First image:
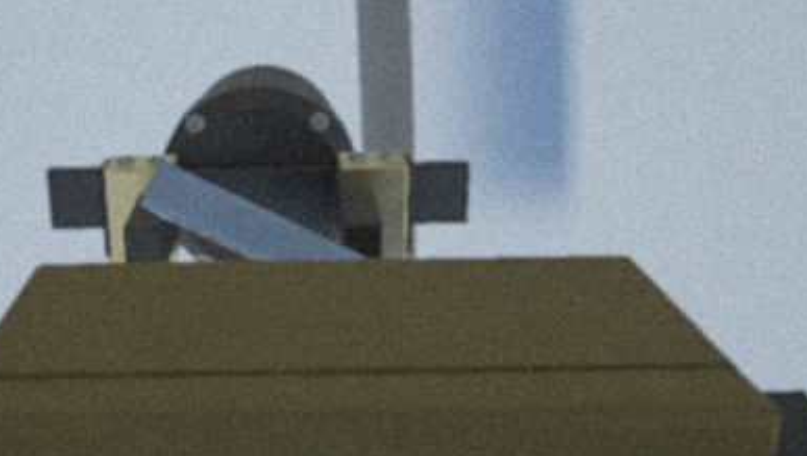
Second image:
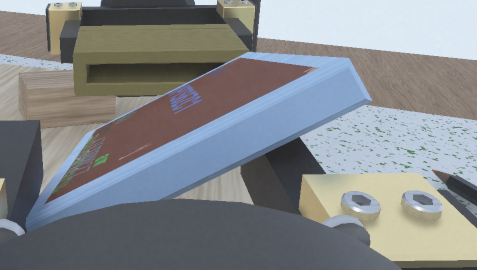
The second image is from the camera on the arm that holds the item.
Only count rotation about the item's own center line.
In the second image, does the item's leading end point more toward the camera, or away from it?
away
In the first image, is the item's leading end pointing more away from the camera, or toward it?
toward
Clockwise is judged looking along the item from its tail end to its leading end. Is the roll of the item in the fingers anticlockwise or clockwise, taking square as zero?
anticlockwise
